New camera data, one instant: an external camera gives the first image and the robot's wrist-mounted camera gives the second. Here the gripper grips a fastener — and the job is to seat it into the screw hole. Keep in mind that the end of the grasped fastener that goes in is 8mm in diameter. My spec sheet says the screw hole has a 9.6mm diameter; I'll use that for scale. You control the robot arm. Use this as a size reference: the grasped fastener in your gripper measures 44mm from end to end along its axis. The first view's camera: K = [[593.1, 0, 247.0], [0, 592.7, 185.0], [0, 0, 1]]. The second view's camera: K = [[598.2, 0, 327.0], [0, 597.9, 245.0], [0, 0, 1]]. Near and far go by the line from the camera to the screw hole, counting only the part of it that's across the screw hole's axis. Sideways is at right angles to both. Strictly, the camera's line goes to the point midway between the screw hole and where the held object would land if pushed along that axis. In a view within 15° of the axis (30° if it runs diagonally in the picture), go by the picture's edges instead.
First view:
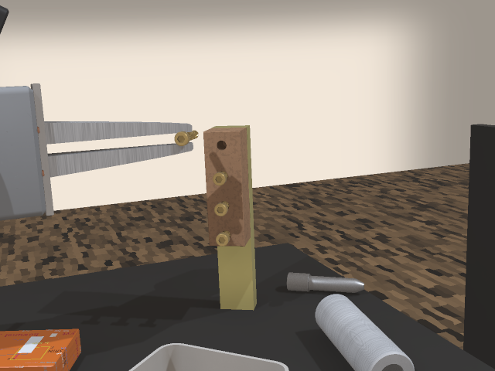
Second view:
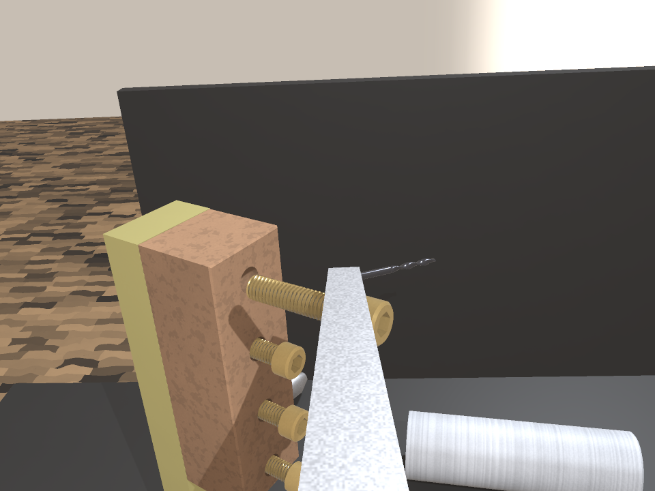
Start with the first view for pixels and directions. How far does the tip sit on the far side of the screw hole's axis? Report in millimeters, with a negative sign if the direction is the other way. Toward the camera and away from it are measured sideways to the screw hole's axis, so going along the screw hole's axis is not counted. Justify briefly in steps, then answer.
The first view: tip at [194, 134], screw hole at [221, 145]
The second view: tip at [254, 286], screw hole at [249, 279]
Let g be the gap along the axis, d the offset away from the first view's camera, and s the offset downward in the first view
s ≈ -20.8 mm
In the first view it looks 16.1 mm out along the axis: 0.26 g + 0.96 d + 0.07 s = 16.1
In the second view it looks 2.0 mm out along the axis: 0.8 g - 0.28 d + 0.53 s = 2.0
Solving: g = 20.7 mm, d = 12.7 mm
=> 12.7
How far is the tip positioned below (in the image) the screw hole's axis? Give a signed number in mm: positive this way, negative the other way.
-20.8
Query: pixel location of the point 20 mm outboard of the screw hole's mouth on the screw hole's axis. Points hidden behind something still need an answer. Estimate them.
[216, 148]
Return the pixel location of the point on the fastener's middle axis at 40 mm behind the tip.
[182, 138]
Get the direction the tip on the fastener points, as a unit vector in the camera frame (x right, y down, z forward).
[0.18, -0.17, 0.97]
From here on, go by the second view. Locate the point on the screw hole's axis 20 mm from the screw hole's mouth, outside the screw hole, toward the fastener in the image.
[294, 293]
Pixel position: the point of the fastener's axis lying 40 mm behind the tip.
[369, 320]
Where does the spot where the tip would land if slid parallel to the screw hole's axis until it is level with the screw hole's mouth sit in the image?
[203, 270]
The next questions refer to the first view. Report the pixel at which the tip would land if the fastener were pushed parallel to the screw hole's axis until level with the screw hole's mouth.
[200, 131]
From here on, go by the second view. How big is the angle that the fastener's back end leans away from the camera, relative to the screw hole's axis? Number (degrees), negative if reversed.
-1
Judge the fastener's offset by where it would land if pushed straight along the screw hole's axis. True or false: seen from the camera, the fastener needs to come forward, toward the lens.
False
